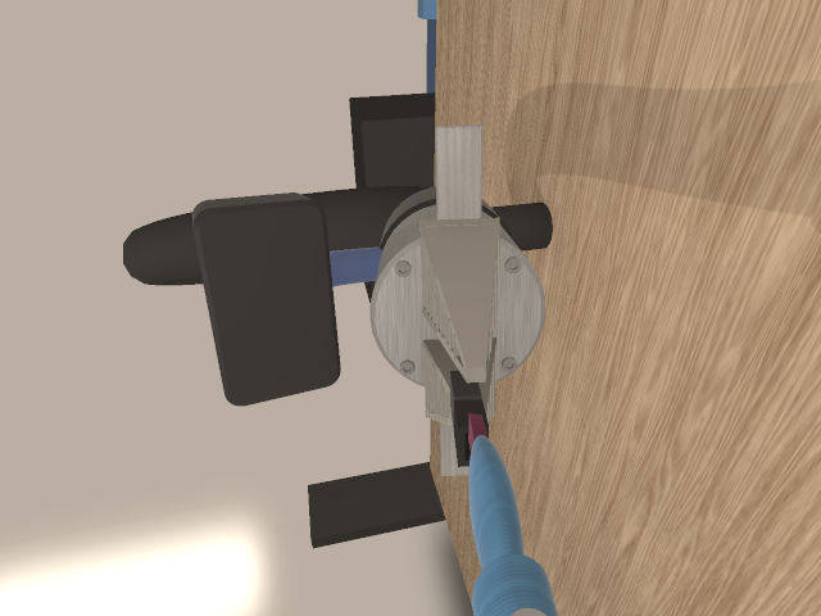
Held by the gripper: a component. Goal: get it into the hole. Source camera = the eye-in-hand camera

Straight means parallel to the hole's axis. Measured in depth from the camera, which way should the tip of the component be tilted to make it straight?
Toward the camera

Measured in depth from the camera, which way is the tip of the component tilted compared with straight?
Away from the camera

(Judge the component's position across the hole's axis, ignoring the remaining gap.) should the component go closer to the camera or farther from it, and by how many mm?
farther from the camera, 5.0 mm
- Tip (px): (475, 425)
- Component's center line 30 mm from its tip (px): (500, 547)

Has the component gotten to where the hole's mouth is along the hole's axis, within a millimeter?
Yes
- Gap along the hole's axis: 0.3 mm
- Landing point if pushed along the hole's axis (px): (475, 424)
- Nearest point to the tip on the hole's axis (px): (473, 447)
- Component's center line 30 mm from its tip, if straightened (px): (500, 555)
